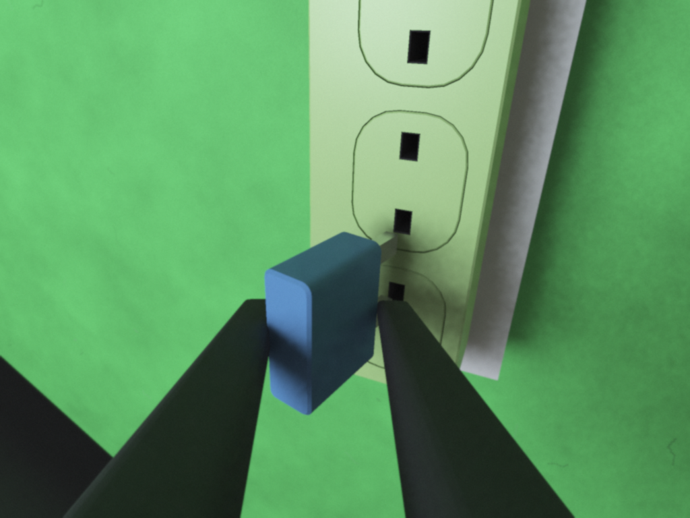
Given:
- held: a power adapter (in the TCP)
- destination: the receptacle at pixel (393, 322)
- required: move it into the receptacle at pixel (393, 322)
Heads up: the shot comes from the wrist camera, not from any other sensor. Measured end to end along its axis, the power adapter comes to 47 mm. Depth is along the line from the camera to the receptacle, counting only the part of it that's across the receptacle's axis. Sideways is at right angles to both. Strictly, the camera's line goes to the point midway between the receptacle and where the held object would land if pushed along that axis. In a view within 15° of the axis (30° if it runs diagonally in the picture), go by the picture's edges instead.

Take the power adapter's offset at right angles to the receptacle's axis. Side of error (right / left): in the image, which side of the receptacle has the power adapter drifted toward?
Left
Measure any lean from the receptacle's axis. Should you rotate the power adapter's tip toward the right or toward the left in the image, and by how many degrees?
Toward the left, 13°
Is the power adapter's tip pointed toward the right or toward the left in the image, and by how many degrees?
Toward the right, 13°
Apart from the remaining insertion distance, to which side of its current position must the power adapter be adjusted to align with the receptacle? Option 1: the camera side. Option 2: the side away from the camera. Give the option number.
2
